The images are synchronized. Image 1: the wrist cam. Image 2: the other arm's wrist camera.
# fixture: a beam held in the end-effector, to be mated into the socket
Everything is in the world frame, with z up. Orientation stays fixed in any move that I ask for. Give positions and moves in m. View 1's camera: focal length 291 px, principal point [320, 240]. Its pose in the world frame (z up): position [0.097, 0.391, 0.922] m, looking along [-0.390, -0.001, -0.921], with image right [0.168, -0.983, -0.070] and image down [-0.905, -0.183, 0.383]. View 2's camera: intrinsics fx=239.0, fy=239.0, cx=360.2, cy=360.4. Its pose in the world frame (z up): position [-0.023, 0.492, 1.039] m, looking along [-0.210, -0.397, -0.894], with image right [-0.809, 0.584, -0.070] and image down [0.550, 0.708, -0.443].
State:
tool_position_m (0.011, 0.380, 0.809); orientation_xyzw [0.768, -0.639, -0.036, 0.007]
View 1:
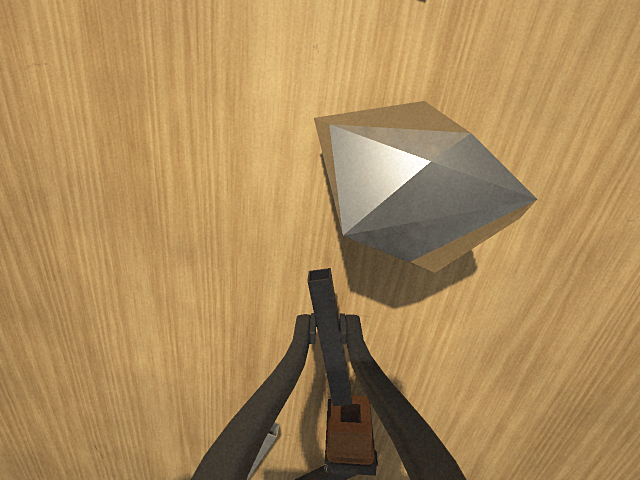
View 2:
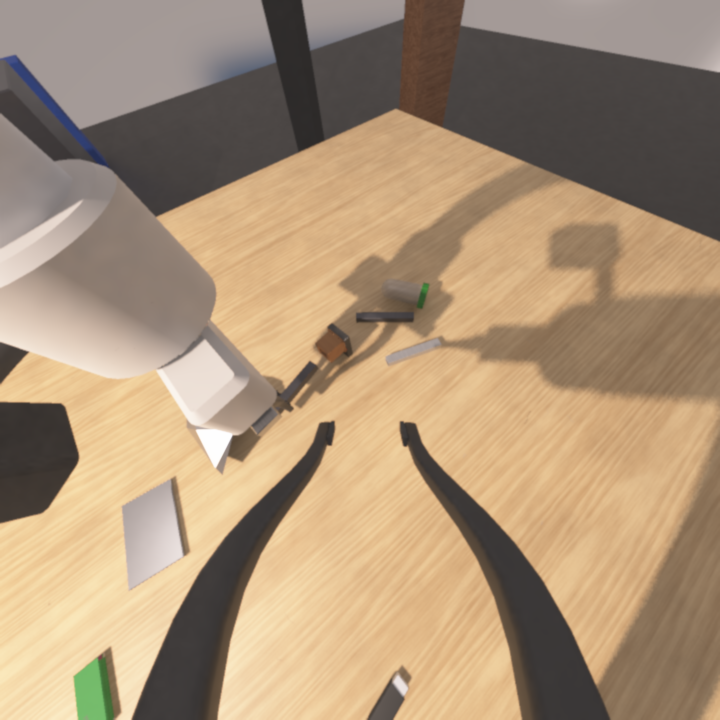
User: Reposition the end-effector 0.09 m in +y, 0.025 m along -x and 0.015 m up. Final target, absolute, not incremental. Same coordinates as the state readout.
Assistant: (-0.014, 0.470, 0.824)
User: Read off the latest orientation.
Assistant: [0.768, -0.639, -0.036, 0.007]
